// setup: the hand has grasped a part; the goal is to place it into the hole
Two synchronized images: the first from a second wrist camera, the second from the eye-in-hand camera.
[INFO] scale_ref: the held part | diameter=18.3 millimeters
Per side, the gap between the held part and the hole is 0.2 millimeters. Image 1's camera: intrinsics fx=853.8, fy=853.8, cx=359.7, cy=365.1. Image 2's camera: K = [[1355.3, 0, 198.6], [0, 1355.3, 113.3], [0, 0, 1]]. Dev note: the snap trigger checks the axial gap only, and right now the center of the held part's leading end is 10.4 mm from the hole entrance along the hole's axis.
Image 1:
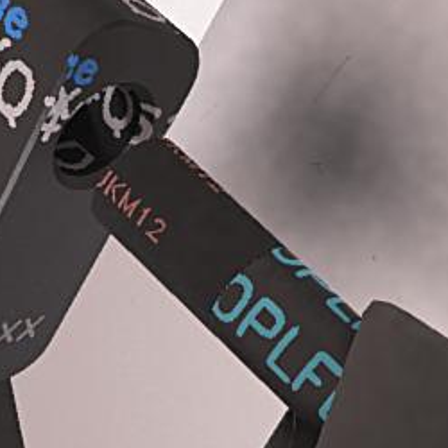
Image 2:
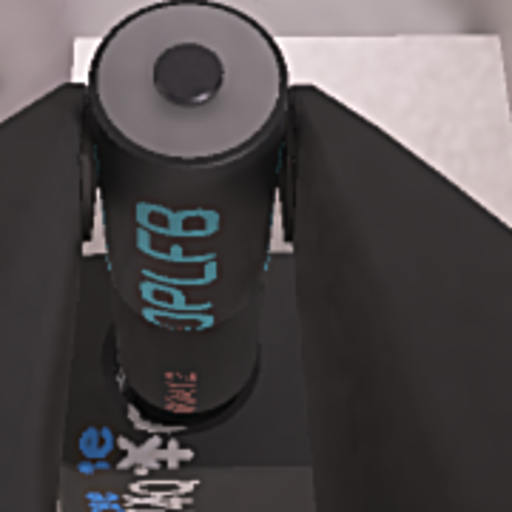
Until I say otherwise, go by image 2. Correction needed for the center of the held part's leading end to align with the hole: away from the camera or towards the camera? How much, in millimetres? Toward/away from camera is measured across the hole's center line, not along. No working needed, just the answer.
away, 2.6 mm

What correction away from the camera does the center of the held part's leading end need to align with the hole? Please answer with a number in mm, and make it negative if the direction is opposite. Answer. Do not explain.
2.6

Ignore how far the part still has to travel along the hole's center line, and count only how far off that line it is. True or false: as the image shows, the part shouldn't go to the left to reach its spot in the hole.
False

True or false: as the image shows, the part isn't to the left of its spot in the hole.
True

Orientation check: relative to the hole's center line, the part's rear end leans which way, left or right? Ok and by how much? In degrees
right, 1.4 degrees
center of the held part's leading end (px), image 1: (134, 180)
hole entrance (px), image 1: (105, 138)
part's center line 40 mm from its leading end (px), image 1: (301, 339)
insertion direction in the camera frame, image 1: [-0.73, -0.66, 0.19]
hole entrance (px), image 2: (181, 357)
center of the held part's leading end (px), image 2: (187, 346)
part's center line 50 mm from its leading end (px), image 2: (188, 159)
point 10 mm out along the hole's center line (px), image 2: (178, 329)
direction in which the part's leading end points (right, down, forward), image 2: [-0.01, 0.52, 0.85]
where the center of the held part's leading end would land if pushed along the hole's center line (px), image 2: (189, 374)
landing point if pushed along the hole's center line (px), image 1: (92, 142)

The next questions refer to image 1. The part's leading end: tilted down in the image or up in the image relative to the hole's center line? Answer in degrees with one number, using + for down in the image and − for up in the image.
-1.3
